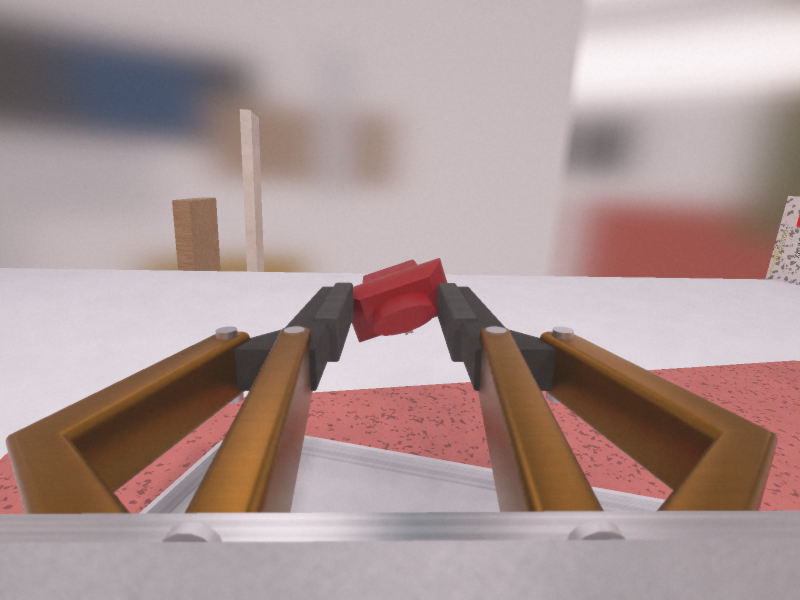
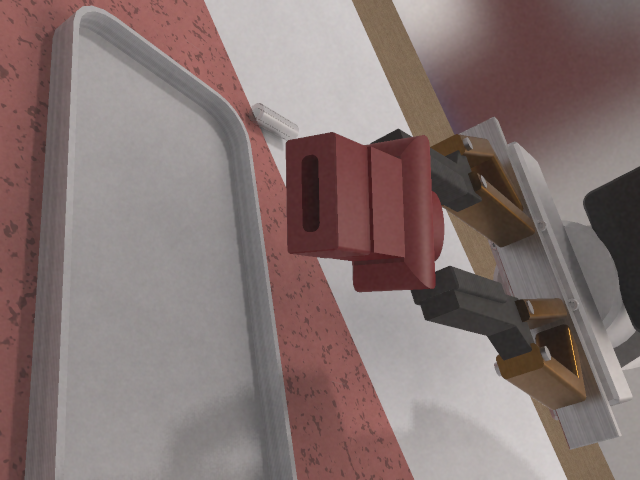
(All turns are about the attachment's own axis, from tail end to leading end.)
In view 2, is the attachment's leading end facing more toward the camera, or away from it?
toward
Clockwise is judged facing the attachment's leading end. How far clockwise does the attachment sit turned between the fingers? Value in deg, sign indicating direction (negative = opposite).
18
